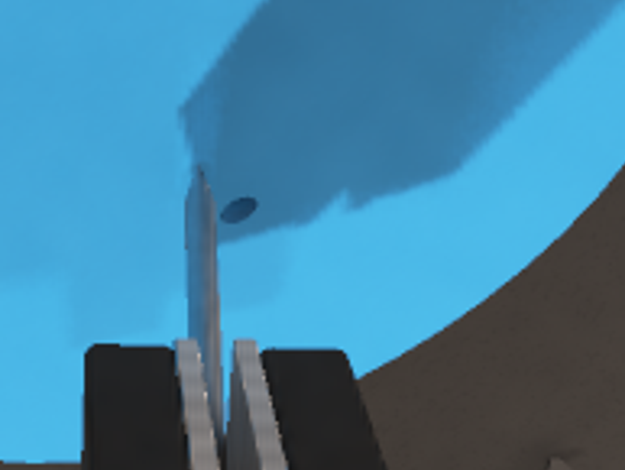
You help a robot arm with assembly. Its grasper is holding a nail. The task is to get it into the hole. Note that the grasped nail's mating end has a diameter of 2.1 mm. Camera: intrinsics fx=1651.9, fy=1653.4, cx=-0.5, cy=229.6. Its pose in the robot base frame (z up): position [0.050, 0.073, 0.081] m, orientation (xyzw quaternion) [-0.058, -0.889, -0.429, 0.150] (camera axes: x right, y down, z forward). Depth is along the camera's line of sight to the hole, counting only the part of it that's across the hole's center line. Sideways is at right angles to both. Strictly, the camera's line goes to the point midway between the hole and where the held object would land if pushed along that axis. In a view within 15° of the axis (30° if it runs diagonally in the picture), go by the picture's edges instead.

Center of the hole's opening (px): (238,210)
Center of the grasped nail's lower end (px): (198,165)
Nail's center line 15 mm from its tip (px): (205,357)
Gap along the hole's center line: 0 mm
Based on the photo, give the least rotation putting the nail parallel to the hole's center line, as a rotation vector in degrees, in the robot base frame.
[6, -20, 0]
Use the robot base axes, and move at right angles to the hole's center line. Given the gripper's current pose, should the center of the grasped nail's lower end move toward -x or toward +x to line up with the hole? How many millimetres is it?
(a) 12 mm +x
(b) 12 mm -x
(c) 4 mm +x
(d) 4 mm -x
d
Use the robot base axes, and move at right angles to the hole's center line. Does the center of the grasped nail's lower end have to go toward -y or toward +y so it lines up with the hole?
+y
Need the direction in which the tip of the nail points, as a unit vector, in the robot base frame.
[-0.34, -0.11, -0.93]
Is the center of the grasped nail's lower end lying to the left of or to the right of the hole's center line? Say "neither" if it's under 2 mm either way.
neither
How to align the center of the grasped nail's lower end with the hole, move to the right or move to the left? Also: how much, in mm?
Right, 1 mm
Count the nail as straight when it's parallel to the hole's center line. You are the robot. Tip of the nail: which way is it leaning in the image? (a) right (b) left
a
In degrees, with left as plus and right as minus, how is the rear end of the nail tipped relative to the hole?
+21°
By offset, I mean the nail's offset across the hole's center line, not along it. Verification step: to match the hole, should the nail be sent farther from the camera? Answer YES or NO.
YES
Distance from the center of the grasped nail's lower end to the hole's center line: 8 mm
